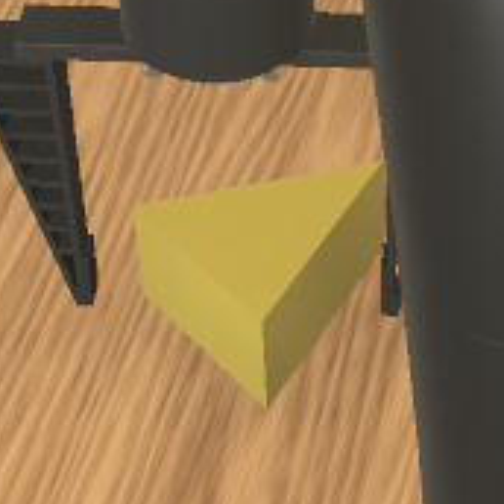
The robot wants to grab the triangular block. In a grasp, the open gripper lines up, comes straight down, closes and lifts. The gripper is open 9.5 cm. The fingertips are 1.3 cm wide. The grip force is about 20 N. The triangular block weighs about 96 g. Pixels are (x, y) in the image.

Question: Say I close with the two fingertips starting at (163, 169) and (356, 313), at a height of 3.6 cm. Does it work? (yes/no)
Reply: yes
